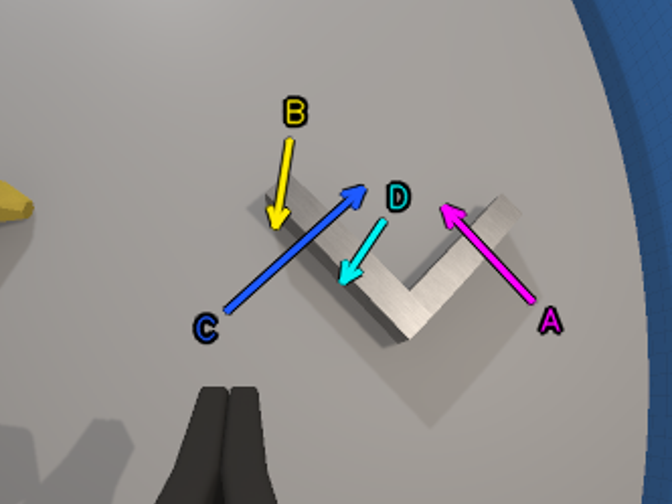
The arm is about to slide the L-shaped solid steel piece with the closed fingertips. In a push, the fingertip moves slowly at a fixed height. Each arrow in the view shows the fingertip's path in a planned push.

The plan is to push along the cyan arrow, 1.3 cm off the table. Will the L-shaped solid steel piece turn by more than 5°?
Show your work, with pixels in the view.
The push goes from [382, 221] to [343, 280].
In the view, it goes mostly down.
The center of mass is at [399, 257].
The push's line passes left of the center of mass.
Pushing down, left of the center of mass, turns it counterclockwise.
Answer: Yes.
